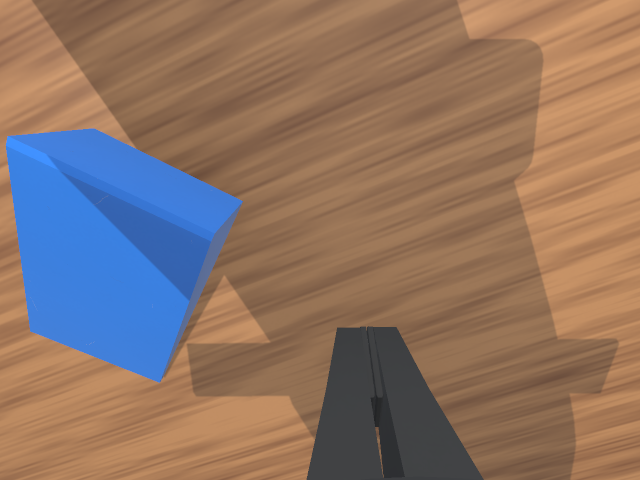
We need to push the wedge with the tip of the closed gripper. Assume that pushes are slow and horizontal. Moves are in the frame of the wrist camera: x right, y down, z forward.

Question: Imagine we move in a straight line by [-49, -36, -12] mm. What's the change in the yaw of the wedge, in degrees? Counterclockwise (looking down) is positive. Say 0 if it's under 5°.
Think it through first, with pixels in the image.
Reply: The push goes from [365, 341] to [174, 208].
In the image, it goes mostly left.
The center of mass is at [125, 254]. Projected to the push's height, it's at [121, 258].
The push's line passes above the center of mass.
Pushing left, above the center of mass, turns it counterclockwise.
Answer: 28

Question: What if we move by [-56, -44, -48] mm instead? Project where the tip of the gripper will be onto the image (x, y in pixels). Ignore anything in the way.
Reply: [32, 138]
